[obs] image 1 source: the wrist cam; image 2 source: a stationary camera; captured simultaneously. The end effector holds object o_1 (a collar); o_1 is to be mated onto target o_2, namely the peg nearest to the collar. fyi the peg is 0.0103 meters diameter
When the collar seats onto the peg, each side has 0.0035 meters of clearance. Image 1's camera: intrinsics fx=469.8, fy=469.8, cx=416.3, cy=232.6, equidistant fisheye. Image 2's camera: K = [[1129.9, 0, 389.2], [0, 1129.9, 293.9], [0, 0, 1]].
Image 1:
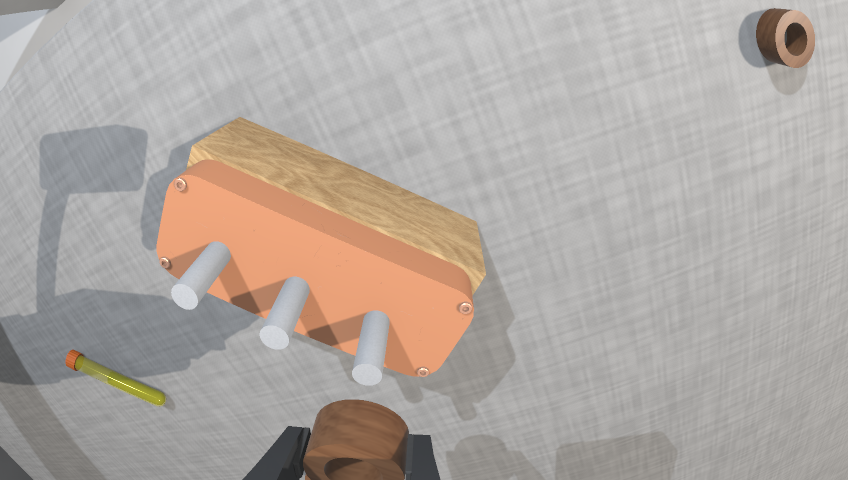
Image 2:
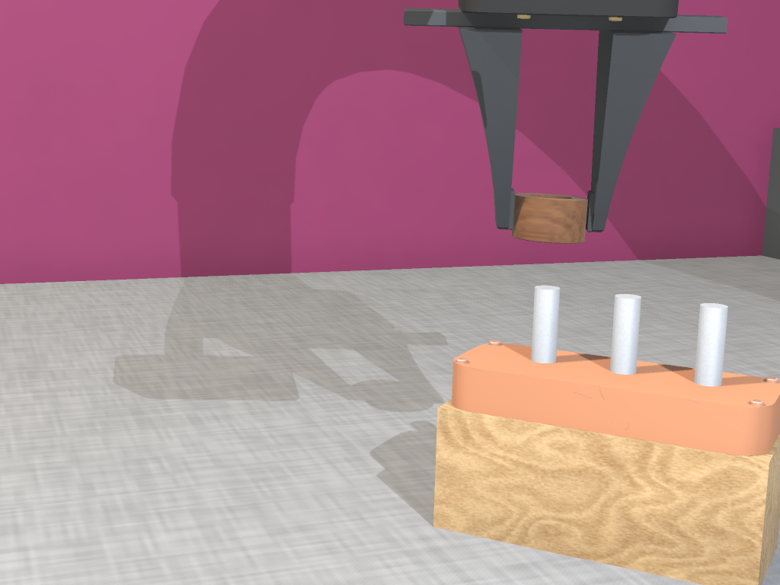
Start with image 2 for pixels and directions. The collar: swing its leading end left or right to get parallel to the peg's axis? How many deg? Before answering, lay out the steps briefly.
Leading end at (547, 238)
10 mm back along its center line: (549, 214)
If it were straight, that would be at (548, 214)
The difference has a component of 0.8 px right
At about 2.46 px/mm, that's 0.8 / 2.46 = 0.3 mm
Its rear end leans asin(0.3 / 10) = 2° that way, so its leading end points left
Answer: right, 2 deg

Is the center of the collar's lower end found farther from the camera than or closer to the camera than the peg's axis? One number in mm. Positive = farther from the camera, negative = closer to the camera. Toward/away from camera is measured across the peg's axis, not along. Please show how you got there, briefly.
Image 2: leading end at (547, 238), peg at (547, 287)
Image 1: leading end at (361, 430), peg at (367, 374)
Let g be the gap along the axis, d the offset away from image 2's camera, and s the offset to the right in image 2
s ≈ -1.0 mm
In image 2 it looks 20.2 mm out along the axis: 0.98 g + 0.17 d = 20.2
In image 1 it looks 17.9 mm out along the axis: 0.7 g + 0.71 d + 0.05 s = 17.9
Solving: g = 19.6 mm, d = 6.0 mm
Answer: 6.0

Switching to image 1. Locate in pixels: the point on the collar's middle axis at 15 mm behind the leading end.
(354, 468)

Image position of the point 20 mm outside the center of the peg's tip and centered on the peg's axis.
(359, 418)

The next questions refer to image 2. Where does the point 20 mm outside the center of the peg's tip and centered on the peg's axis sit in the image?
(550, 239)

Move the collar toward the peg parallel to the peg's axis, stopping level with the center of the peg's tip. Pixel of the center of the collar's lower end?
(545, 284)

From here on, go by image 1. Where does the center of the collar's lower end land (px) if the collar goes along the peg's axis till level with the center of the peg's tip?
(368, 388)
